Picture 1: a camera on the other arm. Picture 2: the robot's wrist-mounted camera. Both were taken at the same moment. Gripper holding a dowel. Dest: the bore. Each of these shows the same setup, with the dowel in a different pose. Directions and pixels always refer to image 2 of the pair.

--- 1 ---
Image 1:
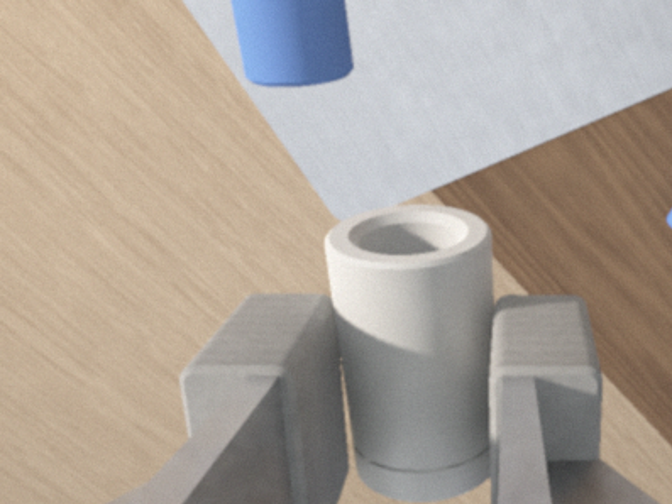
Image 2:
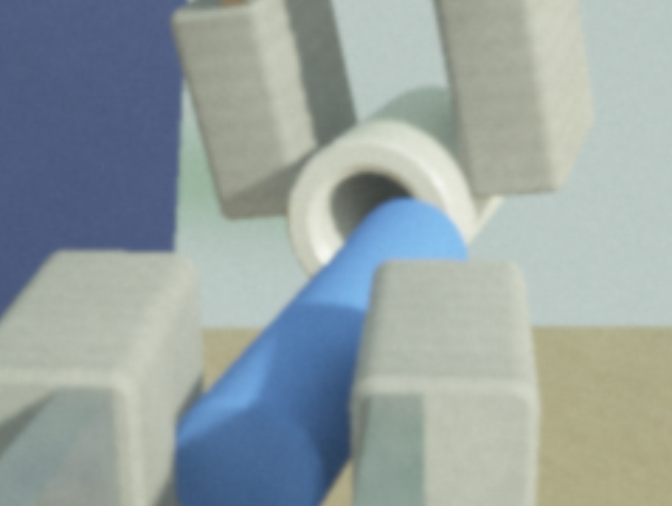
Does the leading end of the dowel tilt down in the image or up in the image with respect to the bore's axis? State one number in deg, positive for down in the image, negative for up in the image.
-1

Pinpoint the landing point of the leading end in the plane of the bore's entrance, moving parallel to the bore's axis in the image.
[452, 208]

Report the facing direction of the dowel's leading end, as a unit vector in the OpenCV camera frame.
[0.19, -0.39, 0.90]

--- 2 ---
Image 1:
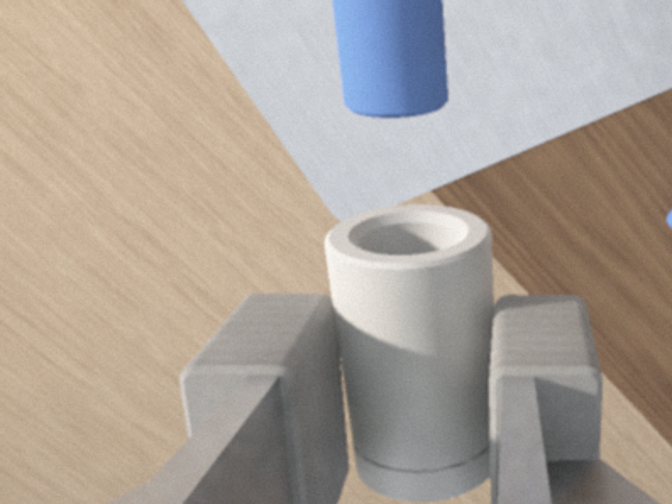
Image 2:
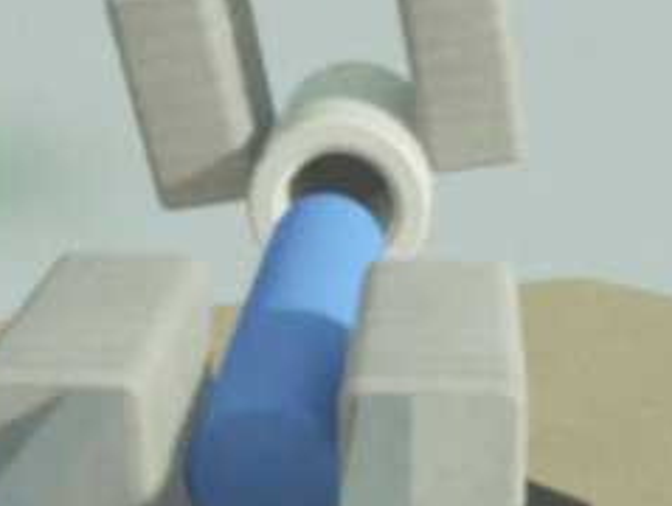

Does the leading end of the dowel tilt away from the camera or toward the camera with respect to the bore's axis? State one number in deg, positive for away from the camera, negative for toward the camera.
0

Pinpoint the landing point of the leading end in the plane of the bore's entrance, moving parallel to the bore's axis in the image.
[337, 208]

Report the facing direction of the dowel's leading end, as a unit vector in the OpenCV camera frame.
[0.00, -0.41, 0.91]

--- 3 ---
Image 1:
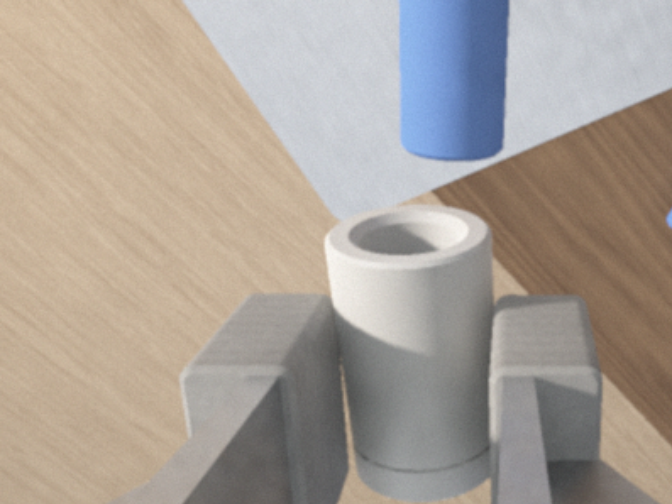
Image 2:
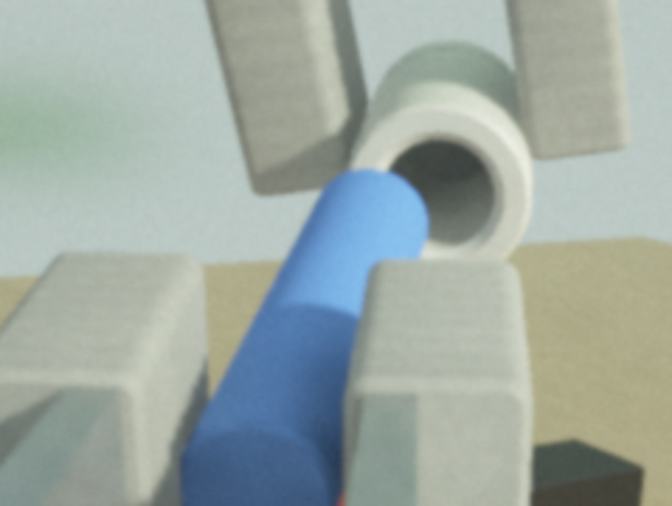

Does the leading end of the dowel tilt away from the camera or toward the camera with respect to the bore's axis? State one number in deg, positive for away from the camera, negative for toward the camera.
-4

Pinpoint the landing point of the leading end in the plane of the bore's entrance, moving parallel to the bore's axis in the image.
[379, 192]

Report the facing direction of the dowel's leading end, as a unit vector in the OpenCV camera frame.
[0.10, -0.48, 0.87]
